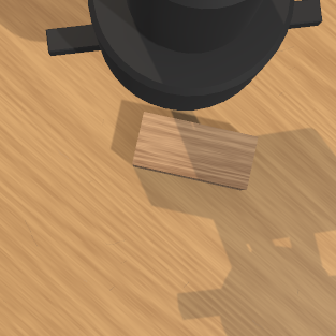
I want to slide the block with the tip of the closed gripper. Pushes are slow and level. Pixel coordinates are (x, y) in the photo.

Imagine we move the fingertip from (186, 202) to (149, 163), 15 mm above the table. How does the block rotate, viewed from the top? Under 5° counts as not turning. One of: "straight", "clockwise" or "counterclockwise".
clockwise
